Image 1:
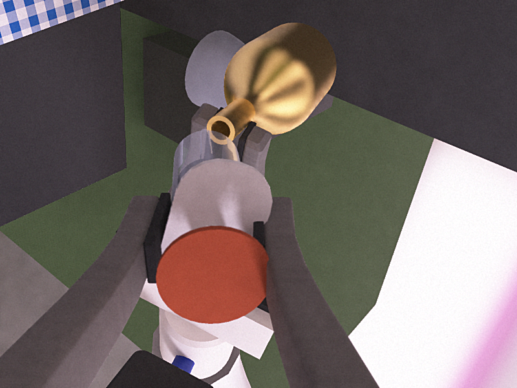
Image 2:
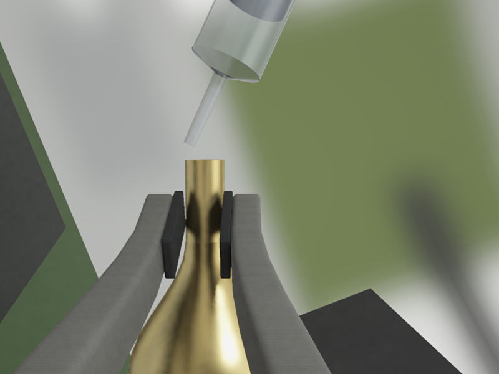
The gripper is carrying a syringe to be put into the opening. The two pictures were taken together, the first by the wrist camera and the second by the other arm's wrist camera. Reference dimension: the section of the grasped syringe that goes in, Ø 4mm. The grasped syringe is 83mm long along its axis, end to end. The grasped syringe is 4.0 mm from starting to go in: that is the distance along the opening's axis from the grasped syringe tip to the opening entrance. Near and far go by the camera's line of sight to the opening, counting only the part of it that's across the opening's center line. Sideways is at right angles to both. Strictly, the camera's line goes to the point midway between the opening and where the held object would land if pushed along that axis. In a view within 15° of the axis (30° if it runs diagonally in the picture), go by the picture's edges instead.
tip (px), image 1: x=204, y=133
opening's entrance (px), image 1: x=220, y=130
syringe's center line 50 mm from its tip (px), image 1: x=209, y=202
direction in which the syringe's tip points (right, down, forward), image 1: [-0.11, -0.46, 0.88]
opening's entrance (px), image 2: x=204, y=159
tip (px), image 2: x=189, y=144
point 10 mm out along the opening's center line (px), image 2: x=204, y=121
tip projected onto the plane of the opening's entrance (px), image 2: x=189, y=159
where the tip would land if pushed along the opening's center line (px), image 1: x=209, y=129
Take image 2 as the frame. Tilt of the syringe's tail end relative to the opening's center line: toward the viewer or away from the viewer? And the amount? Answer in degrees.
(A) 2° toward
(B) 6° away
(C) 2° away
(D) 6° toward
B
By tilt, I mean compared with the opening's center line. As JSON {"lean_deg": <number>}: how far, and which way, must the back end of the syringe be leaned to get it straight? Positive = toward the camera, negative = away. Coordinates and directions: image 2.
{"lean_deg": 6}
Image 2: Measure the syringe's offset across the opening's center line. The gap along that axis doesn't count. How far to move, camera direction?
1 mm away from the camera.
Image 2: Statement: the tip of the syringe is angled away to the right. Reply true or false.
false
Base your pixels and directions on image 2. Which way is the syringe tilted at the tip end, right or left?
Left
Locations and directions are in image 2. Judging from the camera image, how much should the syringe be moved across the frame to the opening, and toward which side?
4 mm toward the right
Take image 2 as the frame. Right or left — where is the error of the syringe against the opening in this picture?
Left
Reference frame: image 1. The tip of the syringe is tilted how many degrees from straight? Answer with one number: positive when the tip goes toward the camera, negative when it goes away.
-19°
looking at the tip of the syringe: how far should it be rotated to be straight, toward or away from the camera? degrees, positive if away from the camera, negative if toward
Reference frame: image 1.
-19°
